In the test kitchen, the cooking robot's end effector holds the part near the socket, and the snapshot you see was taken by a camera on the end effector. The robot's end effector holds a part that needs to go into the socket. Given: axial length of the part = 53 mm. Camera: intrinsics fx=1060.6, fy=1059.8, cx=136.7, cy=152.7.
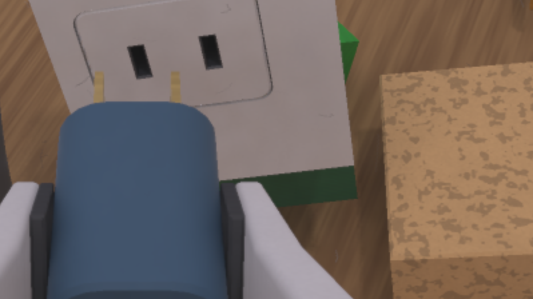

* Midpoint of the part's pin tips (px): (137, 84)
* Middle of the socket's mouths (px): (175, 57)
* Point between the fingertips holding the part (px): (137, 246)
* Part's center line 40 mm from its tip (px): (137, 269)
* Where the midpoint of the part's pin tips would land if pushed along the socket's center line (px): (139, 49)
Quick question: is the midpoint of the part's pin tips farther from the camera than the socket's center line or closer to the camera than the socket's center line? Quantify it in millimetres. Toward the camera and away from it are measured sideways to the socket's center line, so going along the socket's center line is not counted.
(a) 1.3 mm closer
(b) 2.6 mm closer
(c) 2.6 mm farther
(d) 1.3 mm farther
a
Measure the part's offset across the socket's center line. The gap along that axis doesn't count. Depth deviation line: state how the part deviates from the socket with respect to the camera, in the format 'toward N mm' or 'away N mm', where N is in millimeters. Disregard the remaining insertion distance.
toward 1.3 mm
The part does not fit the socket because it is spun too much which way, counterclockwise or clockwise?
clockwise
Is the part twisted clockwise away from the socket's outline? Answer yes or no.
Yes
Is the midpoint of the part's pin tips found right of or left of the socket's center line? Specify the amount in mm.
Left, 6.3 mm
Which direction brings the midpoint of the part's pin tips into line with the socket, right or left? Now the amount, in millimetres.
Right, 6.3 mm
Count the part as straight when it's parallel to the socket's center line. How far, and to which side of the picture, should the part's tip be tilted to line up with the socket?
3° to the right
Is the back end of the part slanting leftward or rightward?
It slants rightward.
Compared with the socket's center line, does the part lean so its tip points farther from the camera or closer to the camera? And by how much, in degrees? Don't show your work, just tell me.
Farther, 1°
